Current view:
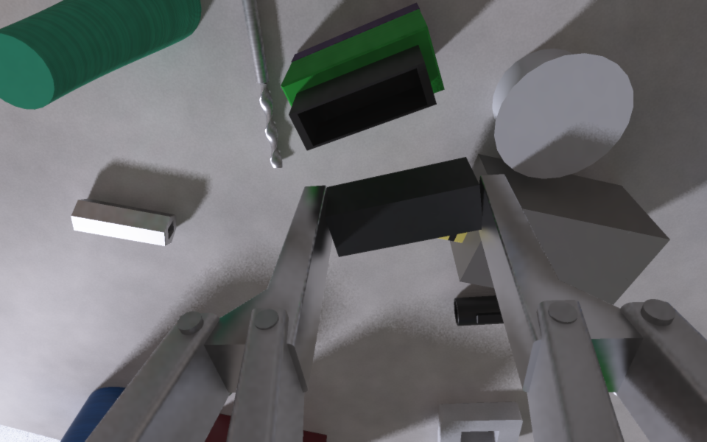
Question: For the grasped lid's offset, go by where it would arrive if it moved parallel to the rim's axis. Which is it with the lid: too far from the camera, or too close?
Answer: Too far from the camera, 26.2 mm.

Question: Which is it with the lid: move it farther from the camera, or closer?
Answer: Move it closer to the camera, 26.2 mm.

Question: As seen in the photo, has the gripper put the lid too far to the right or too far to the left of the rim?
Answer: It has put it too far to the right.

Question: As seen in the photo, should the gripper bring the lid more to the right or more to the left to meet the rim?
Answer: It should bring it more to the left.

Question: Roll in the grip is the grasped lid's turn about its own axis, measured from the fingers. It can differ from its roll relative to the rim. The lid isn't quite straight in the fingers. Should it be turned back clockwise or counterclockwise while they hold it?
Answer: It should be turned back clockwise, 7 degrees.

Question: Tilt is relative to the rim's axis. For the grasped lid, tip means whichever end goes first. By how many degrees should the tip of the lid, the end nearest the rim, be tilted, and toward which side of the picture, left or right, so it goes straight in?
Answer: 2° to the right

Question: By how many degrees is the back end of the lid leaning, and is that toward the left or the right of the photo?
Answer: 2°, toward the right.

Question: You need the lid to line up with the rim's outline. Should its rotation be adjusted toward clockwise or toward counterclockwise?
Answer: It should be adjusted toward counterclockwise.

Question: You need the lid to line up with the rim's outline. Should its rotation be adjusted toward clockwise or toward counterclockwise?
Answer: It should be adjusted toward counterclockwise.

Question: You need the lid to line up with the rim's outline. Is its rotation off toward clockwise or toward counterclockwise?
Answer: It's off toward clockwise.
